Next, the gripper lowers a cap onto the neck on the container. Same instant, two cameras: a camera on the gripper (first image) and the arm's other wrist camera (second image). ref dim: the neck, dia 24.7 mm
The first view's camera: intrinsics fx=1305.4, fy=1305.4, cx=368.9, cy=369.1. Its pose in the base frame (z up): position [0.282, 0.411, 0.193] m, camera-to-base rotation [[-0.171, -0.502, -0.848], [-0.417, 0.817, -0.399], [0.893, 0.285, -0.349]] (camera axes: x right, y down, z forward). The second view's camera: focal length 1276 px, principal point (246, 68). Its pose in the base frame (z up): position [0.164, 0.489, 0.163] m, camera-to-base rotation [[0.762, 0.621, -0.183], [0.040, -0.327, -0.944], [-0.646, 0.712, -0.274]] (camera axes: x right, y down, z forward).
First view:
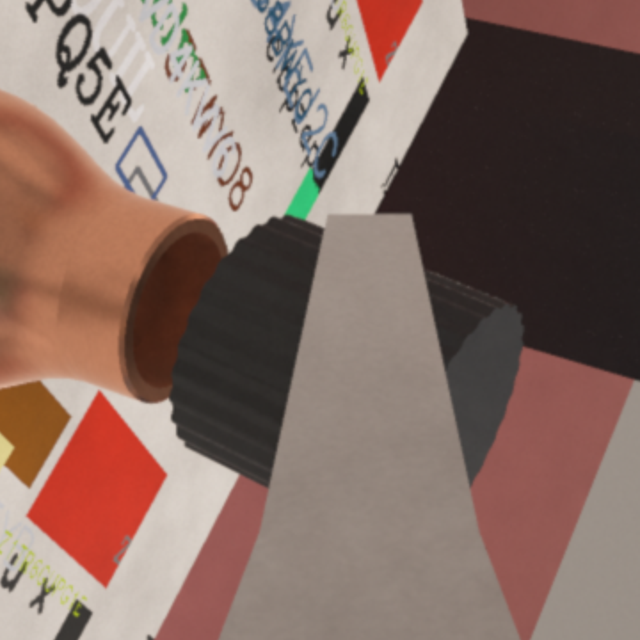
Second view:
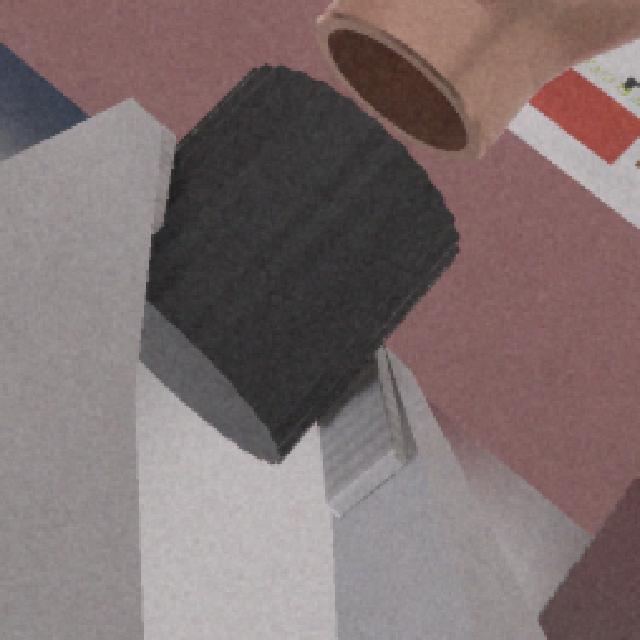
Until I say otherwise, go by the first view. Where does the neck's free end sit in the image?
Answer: (180, 310)
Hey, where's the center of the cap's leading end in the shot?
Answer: (248, 335)
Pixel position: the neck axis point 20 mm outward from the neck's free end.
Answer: (321, 355)
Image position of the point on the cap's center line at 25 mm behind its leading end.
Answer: (429, 417)
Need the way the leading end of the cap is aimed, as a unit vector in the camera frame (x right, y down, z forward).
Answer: [-0.85, -0.38, 0.36]
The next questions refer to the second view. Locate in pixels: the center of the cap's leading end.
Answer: (348, 167)
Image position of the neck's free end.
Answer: (395, 91)
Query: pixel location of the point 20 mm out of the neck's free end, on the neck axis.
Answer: (285, 220)
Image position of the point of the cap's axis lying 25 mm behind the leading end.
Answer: (196, 330)
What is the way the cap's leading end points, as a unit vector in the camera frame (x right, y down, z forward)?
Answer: [0.67, -0.65, 0.36]
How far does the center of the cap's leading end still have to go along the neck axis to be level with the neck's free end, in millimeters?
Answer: 11 mm
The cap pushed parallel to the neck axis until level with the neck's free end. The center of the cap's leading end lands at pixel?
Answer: (408, 97)
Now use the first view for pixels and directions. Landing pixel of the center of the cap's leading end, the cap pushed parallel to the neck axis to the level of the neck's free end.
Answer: (172, 310)
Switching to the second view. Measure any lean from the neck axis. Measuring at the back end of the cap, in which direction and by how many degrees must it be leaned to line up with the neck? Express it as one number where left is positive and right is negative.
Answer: -2.5°
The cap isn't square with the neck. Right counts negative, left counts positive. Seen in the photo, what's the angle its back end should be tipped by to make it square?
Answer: -2.5°
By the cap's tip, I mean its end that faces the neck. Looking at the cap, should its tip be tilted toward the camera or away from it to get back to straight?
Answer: toward
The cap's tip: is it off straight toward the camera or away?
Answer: Away, by 5.4°.
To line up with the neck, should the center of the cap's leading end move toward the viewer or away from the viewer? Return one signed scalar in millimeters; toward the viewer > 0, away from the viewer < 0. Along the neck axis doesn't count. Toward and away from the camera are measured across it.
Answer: -1
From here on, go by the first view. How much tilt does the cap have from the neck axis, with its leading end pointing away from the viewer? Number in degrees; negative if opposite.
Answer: 0.5
